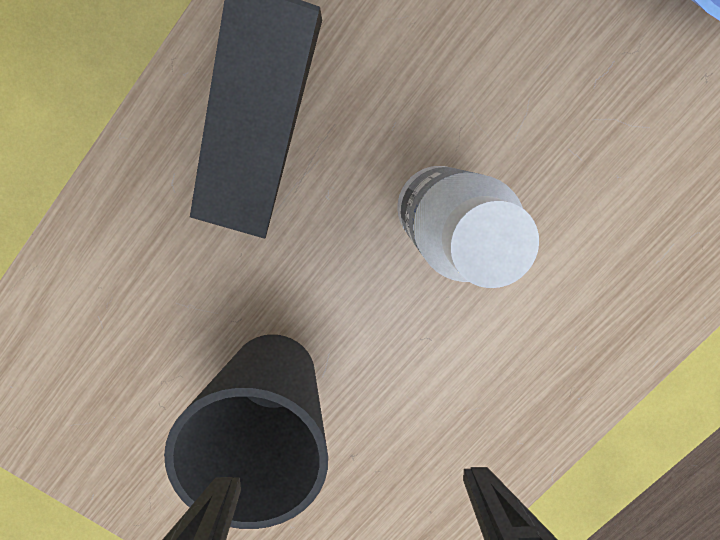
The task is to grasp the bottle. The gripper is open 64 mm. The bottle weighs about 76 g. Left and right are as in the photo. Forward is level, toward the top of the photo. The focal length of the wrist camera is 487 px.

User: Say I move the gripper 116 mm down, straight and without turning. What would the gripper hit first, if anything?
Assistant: The cup

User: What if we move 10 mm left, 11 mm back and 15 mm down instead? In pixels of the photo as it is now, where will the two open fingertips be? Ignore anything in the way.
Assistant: (221, 482) and (420, 474)

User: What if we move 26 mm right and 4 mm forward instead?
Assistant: (329, 468) and (551, 459)

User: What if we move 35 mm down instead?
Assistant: (260, 416) and (439, 409)

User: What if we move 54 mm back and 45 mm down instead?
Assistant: (271, 523) and (429, 516)

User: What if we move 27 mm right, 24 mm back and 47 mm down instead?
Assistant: (337, 452) and (498, 445)

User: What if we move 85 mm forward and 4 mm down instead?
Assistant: (223, 180) and (476, 174)

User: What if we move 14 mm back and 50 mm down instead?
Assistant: (268, 427) and (431, 421)
